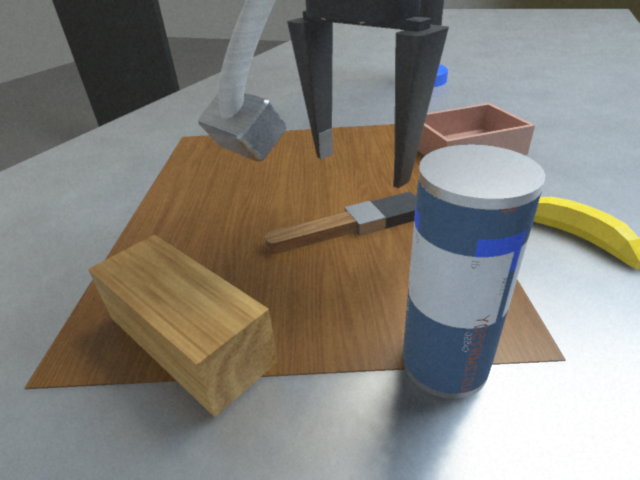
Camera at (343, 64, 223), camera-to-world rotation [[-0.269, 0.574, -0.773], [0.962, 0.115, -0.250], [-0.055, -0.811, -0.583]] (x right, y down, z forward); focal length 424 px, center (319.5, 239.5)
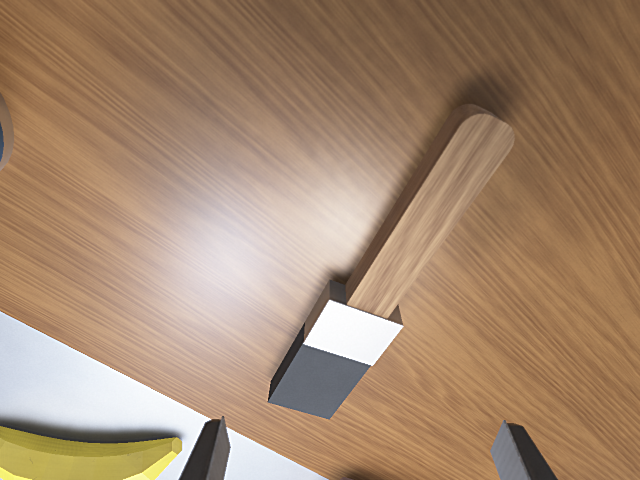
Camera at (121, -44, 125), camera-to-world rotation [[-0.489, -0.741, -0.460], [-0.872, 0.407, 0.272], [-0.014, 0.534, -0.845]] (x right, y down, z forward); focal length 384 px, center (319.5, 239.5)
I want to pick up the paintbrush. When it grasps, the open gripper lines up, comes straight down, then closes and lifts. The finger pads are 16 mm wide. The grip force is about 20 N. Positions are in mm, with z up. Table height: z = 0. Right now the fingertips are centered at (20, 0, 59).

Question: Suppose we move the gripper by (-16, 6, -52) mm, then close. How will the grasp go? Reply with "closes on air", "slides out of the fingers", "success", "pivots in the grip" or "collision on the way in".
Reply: success

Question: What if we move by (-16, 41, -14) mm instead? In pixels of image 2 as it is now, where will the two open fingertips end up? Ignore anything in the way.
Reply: (173, 449) and (385, 452)
